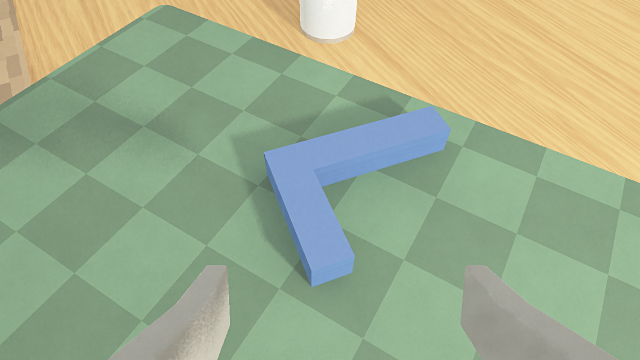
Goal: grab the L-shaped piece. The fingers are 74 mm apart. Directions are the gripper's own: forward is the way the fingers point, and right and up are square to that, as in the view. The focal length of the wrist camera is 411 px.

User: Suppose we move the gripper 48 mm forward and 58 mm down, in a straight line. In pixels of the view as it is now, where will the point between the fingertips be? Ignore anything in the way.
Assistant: [336, 359]

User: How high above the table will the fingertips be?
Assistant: 28 mm

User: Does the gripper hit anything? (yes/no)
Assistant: no
